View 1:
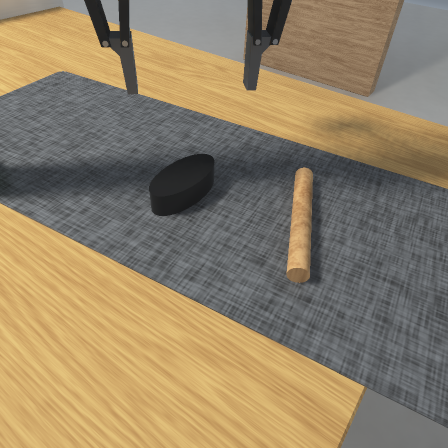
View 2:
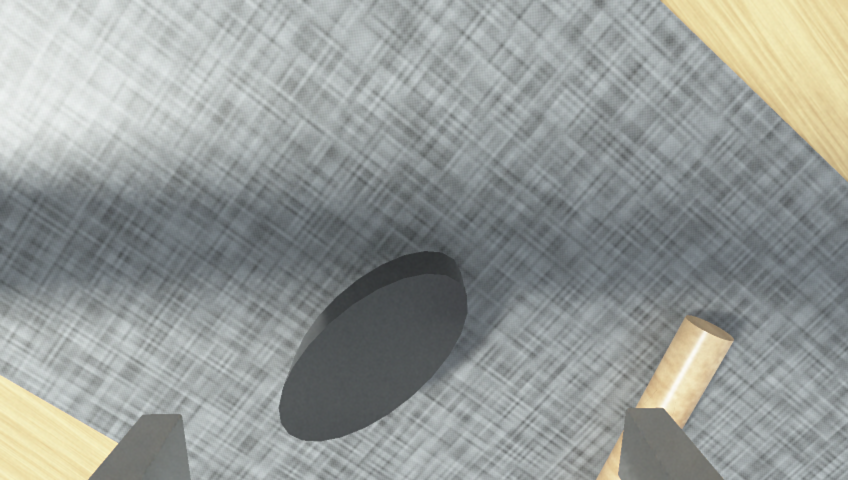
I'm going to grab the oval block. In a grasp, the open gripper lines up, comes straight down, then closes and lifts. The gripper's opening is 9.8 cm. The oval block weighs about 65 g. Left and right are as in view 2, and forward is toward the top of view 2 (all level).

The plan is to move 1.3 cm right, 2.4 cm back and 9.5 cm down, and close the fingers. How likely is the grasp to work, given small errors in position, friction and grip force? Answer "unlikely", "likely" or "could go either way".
unlikely

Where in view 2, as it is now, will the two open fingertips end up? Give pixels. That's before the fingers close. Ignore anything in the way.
(315, 345) and (563, 343)
